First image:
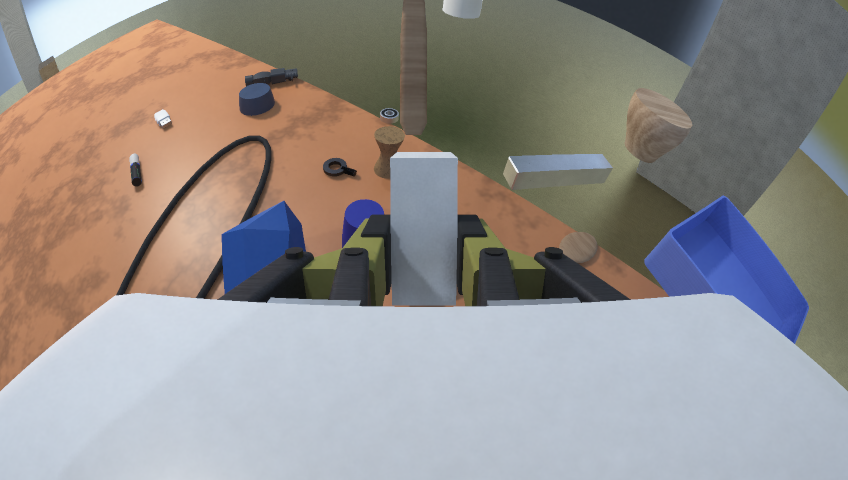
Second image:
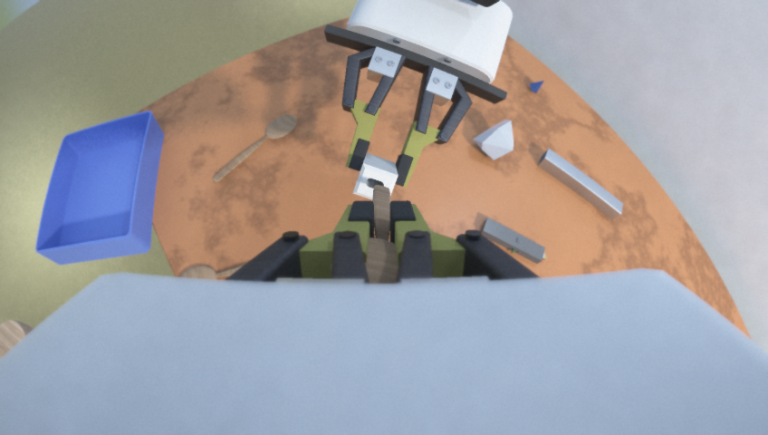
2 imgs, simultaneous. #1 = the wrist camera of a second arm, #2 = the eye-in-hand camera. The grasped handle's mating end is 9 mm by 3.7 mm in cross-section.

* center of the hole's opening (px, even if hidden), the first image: [424, 153]
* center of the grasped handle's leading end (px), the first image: [413, 134]
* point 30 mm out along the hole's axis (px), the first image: [424, 67]
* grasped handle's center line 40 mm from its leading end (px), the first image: [413, 24]
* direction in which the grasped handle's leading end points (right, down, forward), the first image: [0.00, 0.99, 0.15]
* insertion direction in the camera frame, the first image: [0.00, 0.99, 0.15]
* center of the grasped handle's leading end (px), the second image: [381, 187]
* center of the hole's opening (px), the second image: [375, 184]
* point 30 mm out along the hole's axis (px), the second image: [373, 198]
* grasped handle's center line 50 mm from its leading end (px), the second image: [381, 216]
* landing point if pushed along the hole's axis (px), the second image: [381, 185]
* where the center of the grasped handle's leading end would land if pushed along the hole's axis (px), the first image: [413, 153]
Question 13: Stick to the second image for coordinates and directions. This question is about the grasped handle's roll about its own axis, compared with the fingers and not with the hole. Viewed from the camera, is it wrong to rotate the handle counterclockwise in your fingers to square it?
No
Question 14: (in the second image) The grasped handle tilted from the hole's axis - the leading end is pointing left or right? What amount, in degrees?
0.0 degrees
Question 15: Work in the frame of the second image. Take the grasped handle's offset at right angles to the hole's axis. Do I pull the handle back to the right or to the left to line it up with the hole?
left
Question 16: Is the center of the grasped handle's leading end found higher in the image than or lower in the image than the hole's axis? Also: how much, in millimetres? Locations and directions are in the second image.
lower, 0.5 mm
